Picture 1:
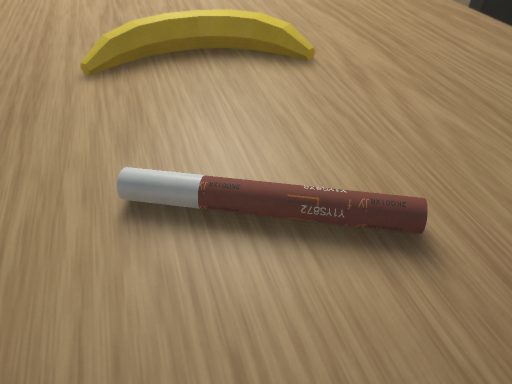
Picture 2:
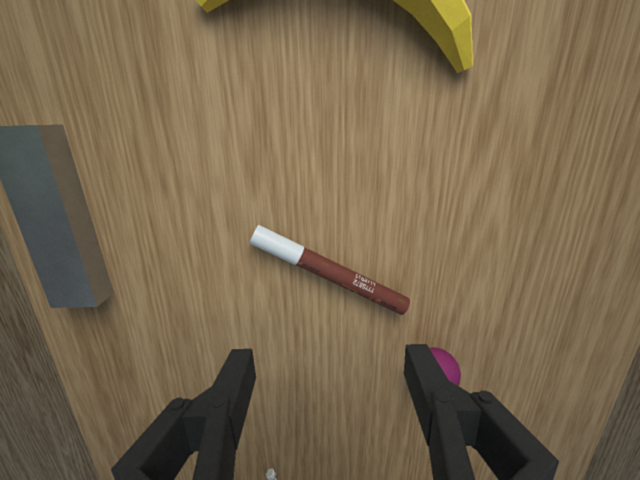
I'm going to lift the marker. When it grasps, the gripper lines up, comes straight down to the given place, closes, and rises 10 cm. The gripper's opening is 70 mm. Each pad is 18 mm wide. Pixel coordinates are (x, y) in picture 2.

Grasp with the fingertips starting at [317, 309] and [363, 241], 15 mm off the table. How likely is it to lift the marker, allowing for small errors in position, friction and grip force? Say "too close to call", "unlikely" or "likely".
unlikely
